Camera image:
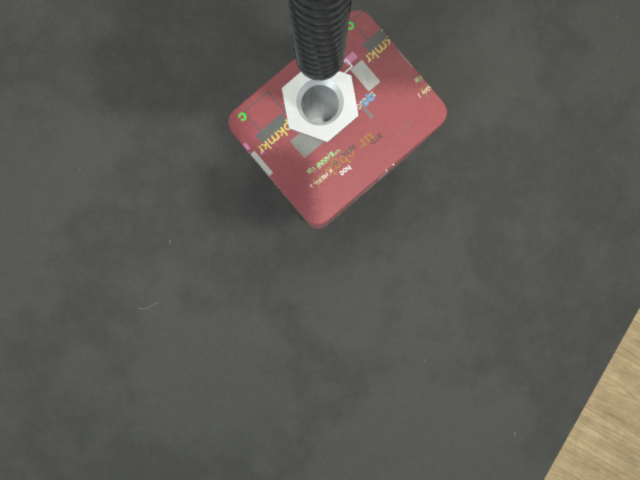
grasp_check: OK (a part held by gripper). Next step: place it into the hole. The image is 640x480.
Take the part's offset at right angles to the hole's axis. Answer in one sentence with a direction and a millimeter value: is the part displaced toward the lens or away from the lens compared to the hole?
It is displaced 1 mm toward the lens.
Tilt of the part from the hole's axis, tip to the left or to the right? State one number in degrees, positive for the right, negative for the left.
0
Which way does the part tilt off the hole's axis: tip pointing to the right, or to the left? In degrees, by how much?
0°
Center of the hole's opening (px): (320,101)
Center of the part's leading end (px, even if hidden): (319,57)
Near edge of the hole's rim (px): (320,121)
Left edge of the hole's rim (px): (300,101)
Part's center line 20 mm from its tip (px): (319,11)
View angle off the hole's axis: 24°
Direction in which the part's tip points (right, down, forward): [0.00, 0.00, 1.00]
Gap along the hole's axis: 35 mm
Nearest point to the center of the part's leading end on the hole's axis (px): (320,53)
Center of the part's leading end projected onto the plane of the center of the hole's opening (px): (319,104)
